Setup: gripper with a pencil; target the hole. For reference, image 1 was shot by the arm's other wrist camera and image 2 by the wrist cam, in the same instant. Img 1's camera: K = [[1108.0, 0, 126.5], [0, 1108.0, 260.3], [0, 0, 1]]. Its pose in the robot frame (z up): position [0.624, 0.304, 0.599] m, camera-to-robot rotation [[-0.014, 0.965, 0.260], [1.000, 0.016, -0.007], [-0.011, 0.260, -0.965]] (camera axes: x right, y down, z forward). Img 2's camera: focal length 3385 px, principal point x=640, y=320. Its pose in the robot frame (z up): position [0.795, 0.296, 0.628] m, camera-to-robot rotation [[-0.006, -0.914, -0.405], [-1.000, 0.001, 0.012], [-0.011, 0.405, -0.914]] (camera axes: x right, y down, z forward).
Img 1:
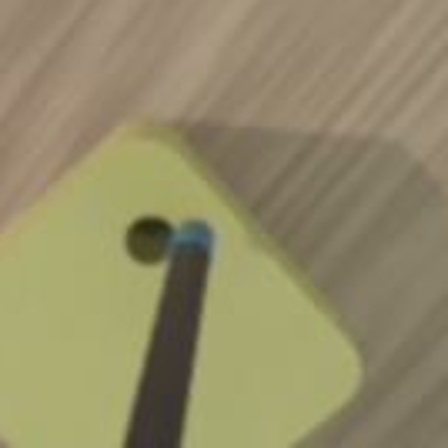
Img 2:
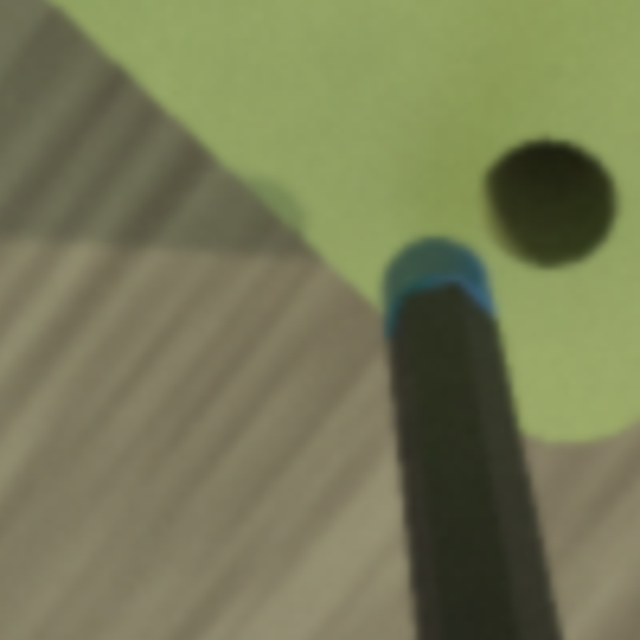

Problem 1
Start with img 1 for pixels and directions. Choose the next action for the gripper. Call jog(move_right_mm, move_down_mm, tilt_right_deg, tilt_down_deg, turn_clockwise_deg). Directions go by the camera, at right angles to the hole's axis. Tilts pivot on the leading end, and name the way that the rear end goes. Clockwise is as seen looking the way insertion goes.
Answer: jog(-9.3, 3.4, 7, -6, 0)
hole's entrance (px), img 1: x=150, y=240
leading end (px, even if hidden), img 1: x=194, y=237
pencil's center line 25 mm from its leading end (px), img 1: x=185, y=279
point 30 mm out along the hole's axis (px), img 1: x=152, y=277
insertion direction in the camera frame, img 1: [0.01, -0.26, 0.97]
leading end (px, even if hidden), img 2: x=435, y=286
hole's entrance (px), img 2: x=548, y=204
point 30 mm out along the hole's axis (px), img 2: x=534, y=346
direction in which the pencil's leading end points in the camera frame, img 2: [-0.10, -0.30, 0.95]
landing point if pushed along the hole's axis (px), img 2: x=442, y=241
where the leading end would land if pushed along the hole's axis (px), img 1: x=192, y=226
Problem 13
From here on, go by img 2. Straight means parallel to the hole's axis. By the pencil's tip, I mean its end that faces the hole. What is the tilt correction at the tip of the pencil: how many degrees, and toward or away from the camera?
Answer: 7° toward the camera
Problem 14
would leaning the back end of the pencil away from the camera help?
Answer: yes
